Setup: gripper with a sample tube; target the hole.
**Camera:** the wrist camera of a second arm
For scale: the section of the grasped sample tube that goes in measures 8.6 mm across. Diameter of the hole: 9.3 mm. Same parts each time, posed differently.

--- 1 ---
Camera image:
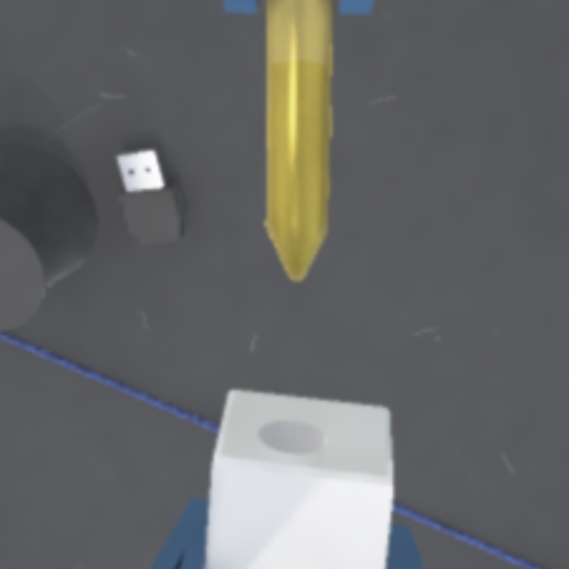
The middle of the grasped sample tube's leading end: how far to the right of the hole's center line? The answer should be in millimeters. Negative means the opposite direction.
-1.3
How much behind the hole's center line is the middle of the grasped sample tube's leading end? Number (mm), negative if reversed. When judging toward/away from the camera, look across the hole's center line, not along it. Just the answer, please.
12.6
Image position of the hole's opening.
[292, 436]
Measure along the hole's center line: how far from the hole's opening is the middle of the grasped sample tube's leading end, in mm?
18.1 mm

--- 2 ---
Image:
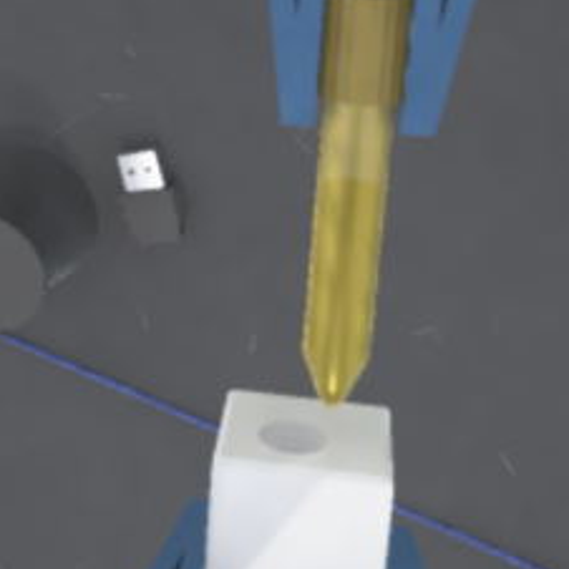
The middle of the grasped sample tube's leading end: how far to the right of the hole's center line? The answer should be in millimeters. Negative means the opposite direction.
4.7
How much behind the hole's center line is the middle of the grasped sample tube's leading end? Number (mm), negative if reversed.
-0.5
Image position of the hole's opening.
[292, 436]
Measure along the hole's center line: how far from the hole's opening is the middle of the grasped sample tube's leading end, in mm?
5.3 mm

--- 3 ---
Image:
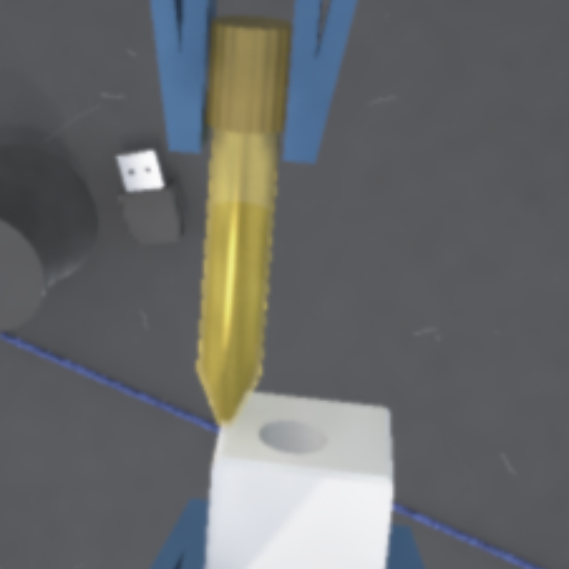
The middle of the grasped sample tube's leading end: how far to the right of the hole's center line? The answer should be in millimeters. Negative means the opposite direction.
-9.2
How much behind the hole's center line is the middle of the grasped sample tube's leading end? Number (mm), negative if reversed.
1.6
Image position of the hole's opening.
[292, 436]
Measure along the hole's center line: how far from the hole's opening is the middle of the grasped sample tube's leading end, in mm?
0.2 mm

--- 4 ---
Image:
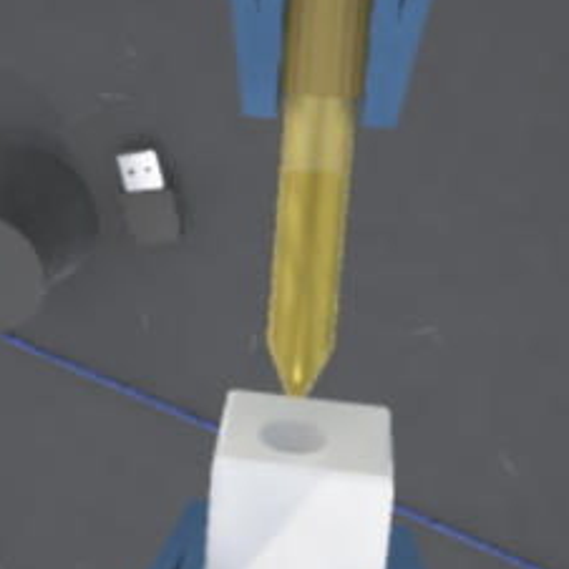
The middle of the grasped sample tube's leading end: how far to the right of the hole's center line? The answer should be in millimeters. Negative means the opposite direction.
0.0
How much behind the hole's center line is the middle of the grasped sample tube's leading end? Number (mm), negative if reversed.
0.0
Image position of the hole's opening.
[292, 436]
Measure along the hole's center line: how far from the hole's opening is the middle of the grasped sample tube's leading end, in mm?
5.8 mm

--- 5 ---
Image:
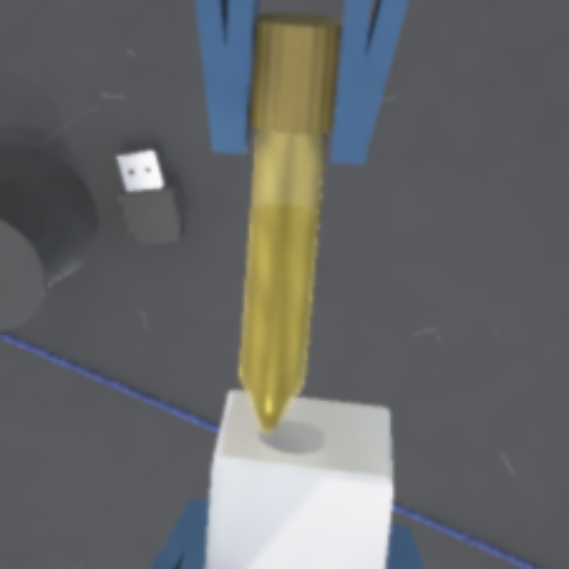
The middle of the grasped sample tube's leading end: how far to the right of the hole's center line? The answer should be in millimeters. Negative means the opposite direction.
-3.4
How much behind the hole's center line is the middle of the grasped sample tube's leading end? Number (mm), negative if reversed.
-1.9
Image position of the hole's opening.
[292, 436]
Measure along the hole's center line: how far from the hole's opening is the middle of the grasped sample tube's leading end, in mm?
1.5 mm

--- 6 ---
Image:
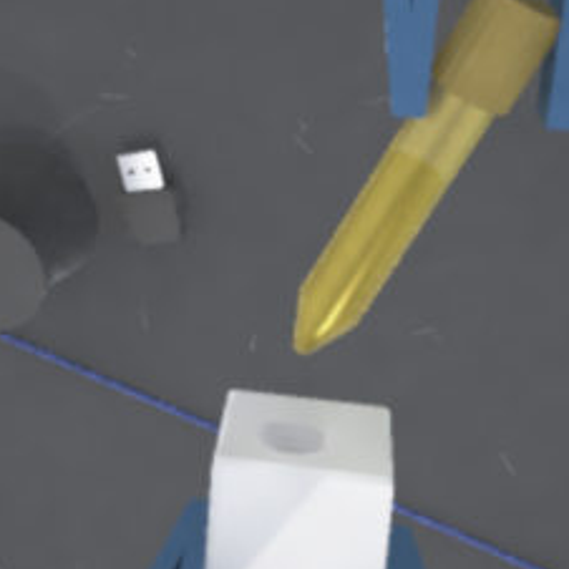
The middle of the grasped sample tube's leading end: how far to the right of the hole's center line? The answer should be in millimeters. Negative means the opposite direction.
0.1
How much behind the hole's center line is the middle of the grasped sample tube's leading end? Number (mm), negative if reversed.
3.7
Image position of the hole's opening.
[292, 436]
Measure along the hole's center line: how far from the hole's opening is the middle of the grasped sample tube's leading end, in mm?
11.1 mm

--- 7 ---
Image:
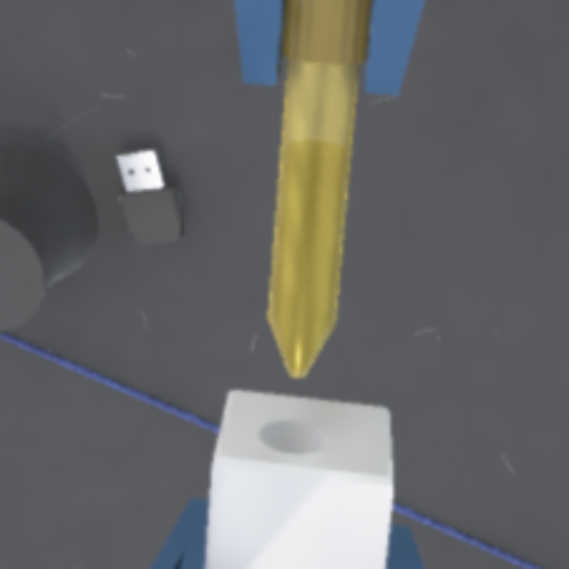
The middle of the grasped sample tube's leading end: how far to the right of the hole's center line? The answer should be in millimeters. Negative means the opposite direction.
-0.1
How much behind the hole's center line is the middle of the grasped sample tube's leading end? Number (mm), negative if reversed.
-2.7
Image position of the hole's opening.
[292, 436]
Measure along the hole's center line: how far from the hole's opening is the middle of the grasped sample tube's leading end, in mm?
10.4 mm

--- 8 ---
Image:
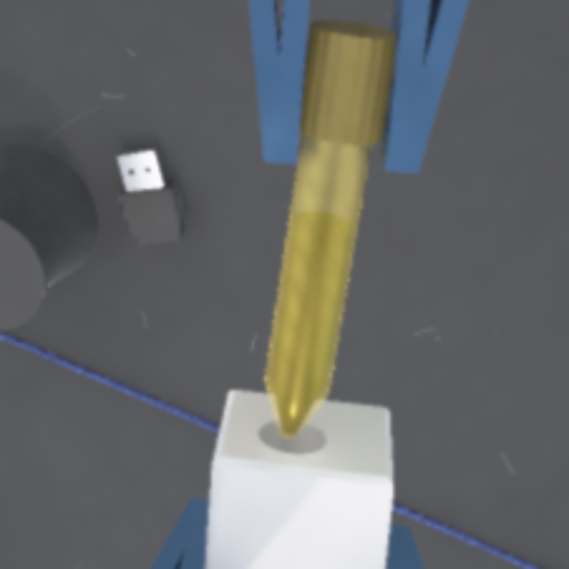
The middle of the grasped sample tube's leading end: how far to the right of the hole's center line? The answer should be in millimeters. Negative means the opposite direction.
-0.5
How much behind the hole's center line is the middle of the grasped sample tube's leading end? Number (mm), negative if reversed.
-1.6
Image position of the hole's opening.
[292, 436]
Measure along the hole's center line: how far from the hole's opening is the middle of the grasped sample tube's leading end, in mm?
0.9 mm
